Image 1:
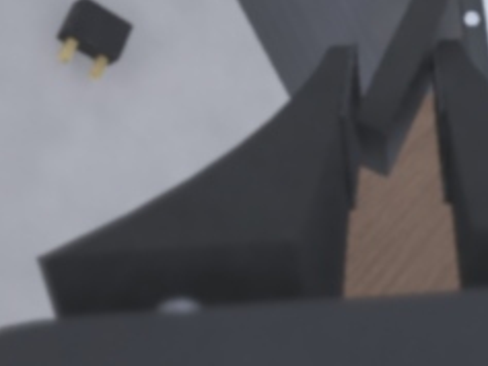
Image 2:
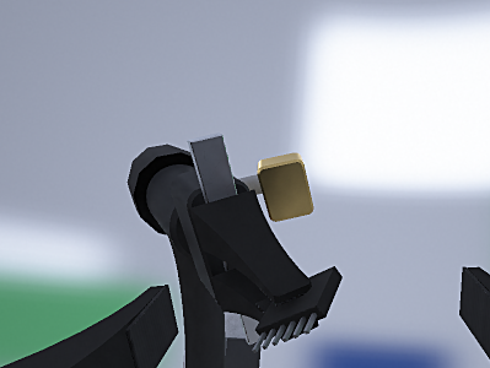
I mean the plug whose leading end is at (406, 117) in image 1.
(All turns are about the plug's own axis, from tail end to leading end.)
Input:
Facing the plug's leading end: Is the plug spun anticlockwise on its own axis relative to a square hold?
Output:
yes
